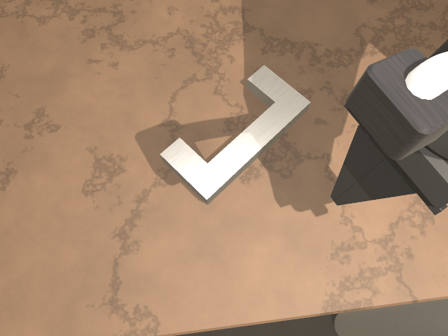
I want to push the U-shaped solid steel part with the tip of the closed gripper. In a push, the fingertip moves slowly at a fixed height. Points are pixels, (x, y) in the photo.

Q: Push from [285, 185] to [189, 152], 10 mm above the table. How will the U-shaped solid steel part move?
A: It slides, and turns clockwise by about 30° (seen from above).
